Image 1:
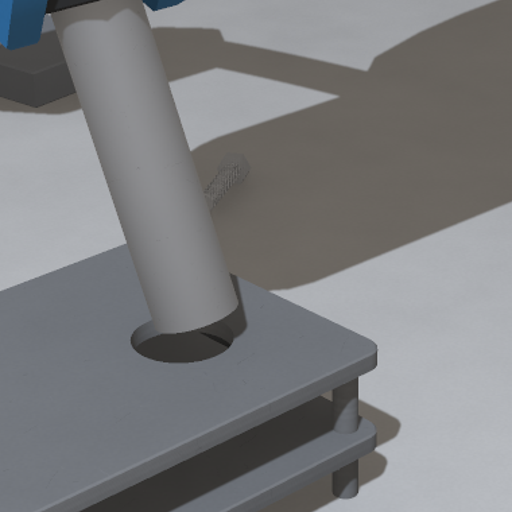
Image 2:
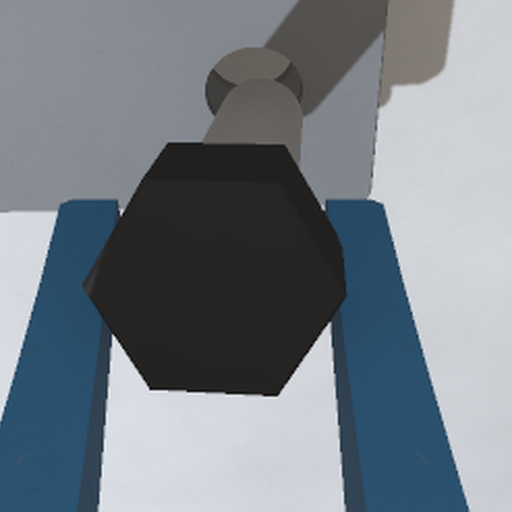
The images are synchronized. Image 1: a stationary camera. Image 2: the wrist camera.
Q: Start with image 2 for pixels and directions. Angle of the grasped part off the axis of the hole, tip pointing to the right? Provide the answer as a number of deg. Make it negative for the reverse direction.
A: +5
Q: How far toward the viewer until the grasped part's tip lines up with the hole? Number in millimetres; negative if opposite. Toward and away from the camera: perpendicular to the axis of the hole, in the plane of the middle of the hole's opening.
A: +3.2
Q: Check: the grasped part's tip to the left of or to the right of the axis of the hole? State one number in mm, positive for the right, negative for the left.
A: +1.0
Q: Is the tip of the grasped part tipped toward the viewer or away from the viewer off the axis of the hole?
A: Away
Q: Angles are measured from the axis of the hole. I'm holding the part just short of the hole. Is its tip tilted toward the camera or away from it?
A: Away from the camera.
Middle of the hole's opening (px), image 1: (182, 338)
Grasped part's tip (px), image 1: (196, 314)
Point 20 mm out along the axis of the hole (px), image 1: (178, 242)
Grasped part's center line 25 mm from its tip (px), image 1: (156, 191)
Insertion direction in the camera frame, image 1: [0.03, 0.91, 0.42]
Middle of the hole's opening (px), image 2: (253, 91)
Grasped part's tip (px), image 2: (260, 119)
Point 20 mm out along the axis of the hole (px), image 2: (257, 143)
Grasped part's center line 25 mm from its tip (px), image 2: (251, 152)
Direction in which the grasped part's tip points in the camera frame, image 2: [0.11, -0.26, 0.96]
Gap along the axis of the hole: 5.7 mm
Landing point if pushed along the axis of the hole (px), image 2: (259, 105)
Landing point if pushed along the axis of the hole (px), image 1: (197, 341)
